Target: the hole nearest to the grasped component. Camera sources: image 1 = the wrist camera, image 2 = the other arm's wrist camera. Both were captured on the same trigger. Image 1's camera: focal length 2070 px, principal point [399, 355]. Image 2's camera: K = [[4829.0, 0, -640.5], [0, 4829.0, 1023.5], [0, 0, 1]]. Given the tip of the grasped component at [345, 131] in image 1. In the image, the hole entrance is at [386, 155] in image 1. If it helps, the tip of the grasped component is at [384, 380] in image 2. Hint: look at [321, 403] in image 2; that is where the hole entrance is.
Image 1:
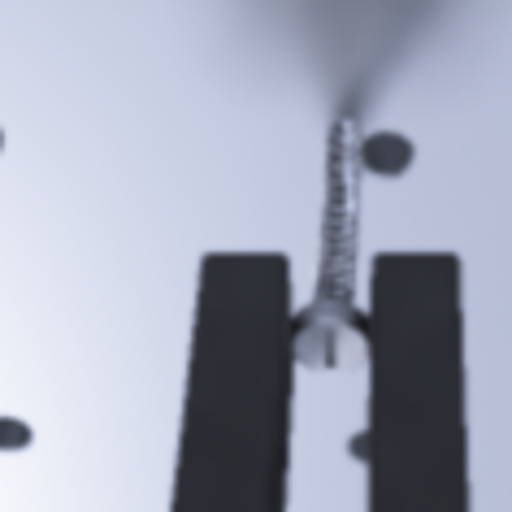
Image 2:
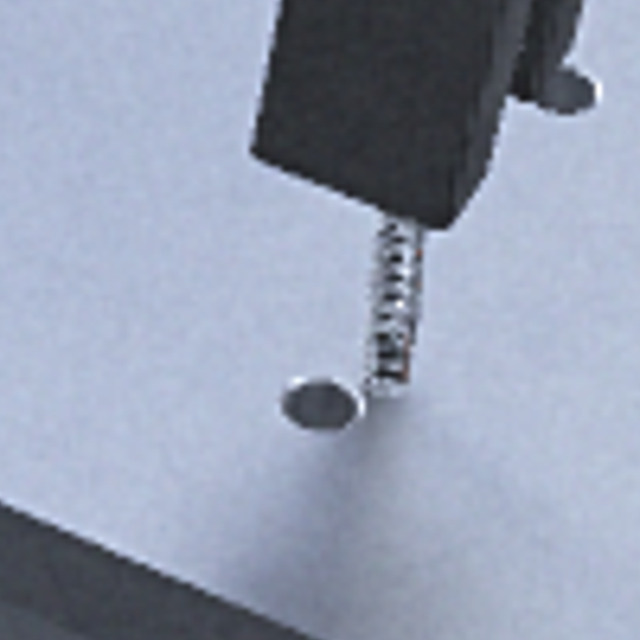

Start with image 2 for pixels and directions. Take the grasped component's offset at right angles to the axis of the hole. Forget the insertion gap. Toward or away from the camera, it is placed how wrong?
Too far away from the camera
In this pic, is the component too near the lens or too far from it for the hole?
Too far
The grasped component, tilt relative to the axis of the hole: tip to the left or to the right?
Right
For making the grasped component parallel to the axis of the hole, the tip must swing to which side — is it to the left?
Yes
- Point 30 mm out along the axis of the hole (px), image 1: [380, 421]
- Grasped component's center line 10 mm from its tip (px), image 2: [399, 245]
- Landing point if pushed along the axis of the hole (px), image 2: [384, 384]
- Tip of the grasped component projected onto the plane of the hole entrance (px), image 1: [345, 129]
